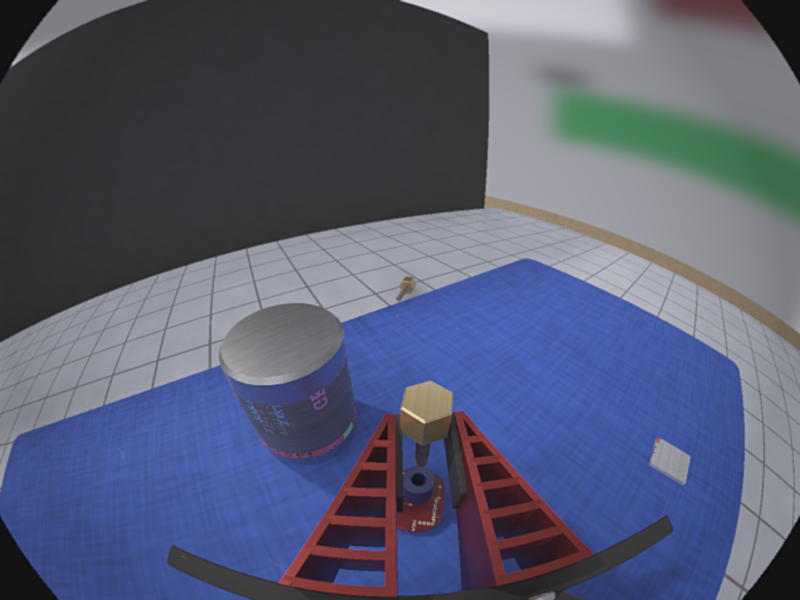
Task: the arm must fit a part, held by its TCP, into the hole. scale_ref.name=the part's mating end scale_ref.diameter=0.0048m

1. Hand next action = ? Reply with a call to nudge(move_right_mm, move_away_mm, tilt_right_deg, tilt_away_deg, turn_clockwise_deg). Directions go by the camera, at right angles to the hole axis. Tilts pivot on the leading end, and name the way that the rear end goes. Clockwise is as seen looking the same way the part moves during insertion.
nudge(0.1, 0.2, 0, 0, 0)
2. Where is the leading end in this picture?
[421, 461]
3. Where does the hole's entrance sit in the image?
[419, 479]
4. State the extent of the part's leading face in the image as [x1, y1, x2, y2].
[414, 456, 427, 467]
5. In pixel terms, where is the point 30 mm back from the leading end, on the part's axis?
[426, 413]
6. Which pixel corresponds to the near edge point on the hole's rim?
[418, 485]
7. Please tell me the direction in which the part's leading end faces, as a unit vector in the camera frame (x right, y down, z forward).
[0.00, 0.87, 0.49]
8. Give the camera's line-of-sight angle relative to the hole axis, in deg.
24°
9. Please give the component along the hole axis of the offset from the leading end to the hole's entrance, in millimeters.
17 mm
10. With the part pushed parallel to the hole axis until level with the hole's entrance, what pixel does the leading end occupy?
[418, 479]
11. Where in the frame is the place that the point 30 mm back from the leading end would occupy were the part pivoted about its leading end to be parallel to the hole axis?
[426, 413]
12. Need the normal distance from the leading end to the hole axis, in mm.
0 mm
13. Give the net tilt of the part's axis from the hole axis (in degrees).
0°
